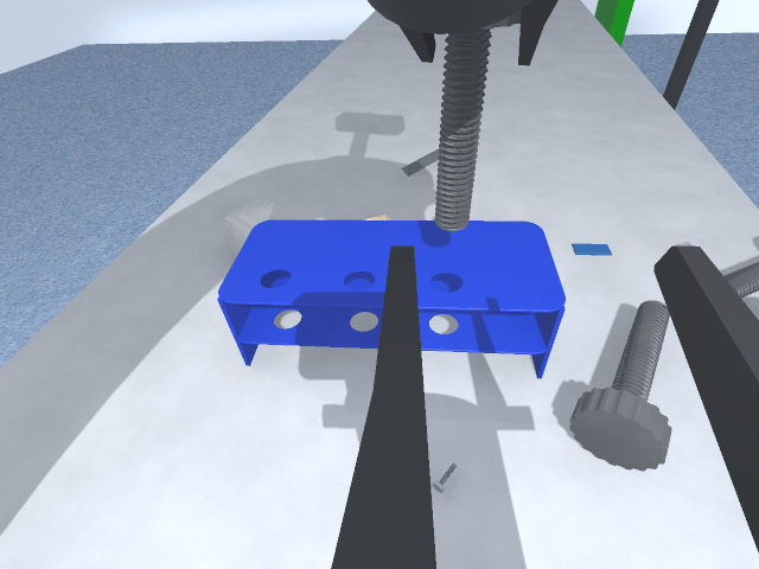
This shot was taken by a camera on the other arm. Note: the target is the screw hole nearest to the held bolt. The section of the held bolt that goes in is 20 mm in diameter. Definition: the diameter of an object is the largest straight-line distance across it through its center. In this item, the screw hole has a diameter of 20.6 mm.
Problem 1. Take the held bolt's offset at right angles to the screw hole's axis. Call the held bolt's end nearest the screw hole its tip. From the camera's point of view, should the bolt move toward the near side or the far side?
Toward the near side.

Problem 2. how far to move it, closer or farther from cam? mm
closer, 3.8 mm

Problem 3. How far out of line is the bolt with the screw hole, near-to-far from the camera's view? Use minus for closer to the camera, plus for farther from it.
+3.8 mm
